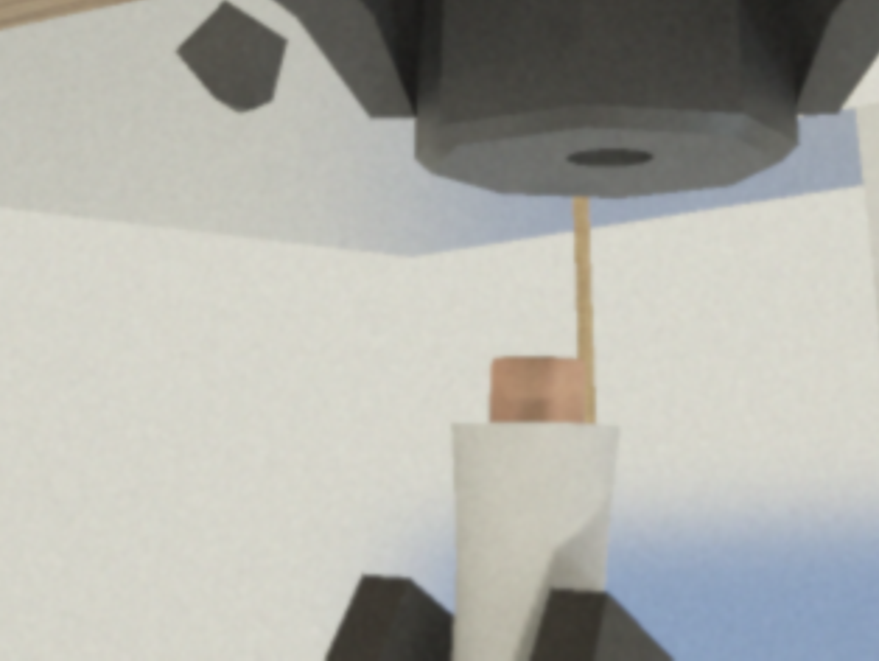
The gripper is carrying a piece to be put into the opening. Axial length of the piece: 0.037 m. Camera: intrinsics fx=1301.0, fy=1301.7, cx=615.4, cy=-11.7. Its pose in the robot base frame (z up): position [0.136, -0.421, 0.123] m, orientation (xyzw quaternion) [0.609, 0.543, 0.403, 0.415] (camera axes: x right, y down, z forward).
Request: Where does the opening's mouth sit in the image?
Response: (610, 158)
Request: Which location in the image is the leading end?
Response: (538, 359)
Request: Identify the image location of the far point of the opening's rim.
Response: (609, 167)
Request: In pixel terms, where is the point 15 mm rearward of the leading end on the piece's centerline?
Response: (531, 551)
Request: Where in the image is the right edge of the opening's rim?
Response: (654, 157)
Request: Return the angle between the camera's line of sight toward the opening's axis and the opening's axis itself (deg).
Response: 78
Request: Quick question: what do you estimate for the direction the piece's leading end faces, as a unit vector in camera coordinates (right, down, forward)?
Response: [0.02, -0.94, 0.34]
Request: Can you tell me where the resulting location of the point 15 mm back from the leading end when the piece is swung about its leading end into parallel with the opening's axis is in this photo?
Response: (538, 551)
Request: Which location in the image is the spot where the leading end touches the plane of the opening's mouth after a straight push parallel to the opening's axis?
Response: (538, 116)
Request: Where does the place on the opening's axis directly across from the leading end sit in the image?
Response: (613, 369)
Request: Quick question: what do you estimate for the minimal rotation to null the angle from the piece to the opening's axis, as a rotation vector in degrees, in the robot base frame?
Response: [-2, 1, 0]
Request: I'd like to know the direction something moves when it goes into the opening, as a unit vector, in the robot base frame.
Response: [0.00, 0.02, -1.00]
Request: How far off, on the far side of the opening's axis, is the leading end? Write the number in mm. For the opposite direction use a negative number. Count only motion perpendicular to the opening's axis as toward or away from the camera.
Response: -18.4
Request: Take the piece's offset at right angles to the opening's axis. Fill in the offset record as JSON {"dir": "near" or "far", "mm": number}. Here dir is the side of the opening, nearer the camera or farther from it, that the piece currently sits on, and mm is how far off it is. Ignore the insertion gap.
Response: {"dir": "near", "mm": 18.4}
